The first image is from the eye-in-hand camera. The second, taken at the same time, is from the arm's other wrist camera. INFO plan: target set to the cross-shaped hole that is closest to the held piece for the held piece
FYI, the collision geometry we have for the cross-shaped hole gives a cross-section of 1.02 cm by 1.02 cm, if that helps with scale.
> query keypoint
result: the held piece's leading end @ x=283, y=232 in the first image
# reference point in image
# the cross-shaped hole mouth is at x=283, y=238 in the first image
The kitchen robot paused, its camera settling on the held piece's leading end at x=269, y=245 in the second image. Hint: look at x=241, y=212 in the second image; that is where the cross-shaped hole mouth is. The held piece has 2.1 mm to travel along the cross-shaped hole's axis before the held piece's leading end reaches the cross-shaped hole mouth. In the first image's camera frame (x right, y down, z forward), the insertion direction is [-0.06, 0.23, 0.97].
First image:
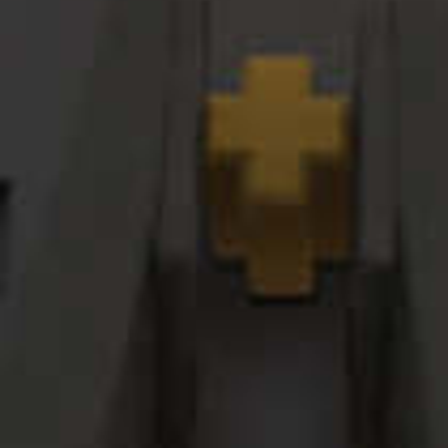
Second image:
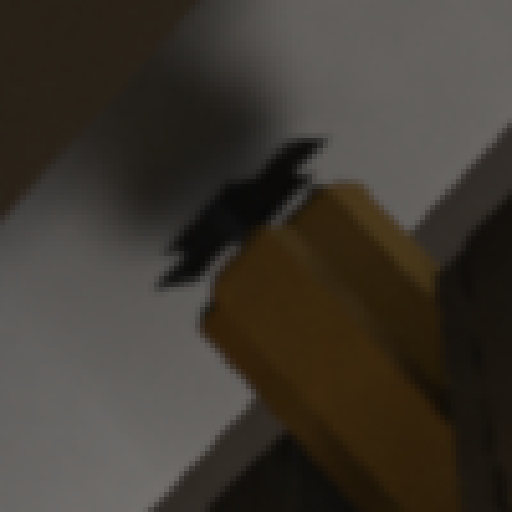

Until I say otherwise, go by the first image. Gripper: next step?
It's lined up and straight, so push it straight in.
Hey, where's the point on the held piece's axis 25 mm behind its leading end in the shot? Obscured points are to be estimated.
x=277, y=143
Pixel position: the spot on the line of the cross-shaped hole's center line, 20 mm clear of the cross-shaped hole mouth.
x=283, y=177
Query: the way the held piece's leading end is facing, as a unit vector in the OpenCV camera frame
[-0.04, 0.25, 0.97]
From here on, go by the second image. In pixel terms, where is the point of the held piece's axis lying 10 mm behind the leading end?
x=409, y=396
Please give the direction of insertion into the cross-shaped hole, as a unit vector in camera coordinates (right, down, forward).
[-0.67, -0.68, 0.30]
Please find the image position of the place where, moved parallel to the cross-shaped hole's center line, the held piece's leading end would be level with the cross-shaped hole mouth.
x=241, y=213
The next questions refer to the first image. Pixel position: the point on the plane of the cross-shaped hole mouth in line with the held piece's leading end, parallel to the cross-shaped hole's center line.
x=283, y=238
